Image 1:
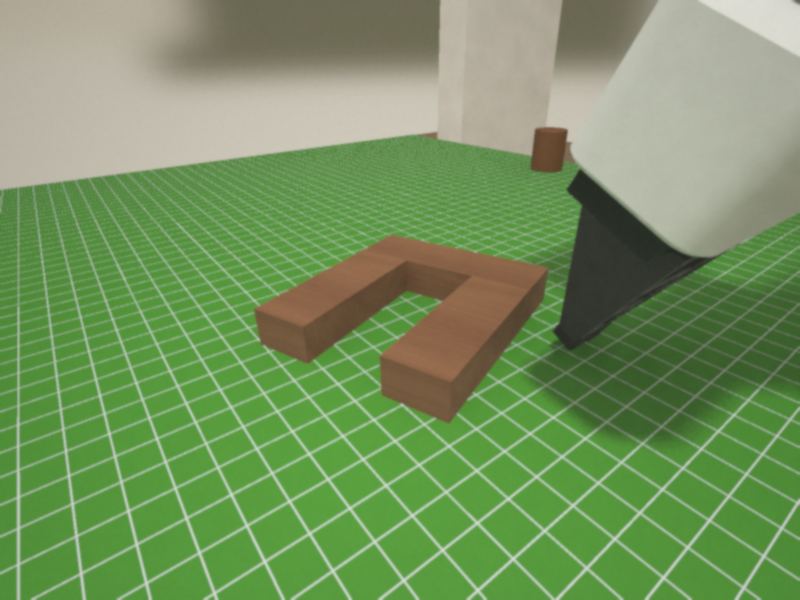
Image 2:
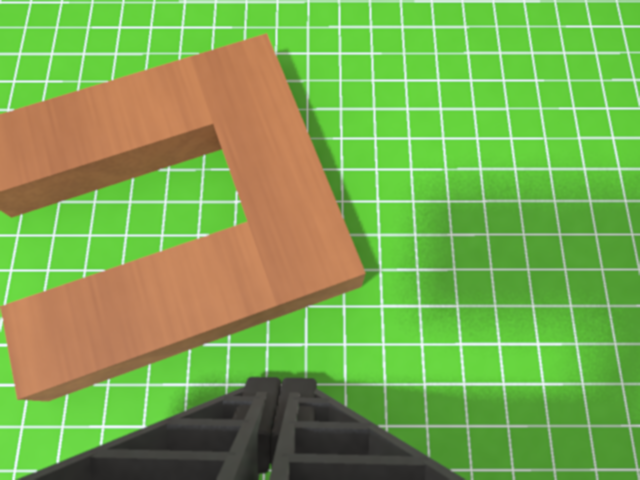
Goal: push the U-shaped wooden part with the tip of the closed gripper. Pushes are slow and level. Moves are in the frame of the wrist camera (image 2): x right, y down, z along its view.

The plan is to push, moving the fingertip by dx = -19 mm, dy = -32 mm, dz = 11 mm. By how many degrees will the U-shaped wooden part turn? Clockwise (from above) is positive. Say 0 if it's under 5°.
0

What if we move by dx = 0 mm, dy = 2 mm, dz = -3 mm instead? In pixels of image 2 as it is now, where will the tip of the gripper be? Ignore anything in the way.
(280, 405)
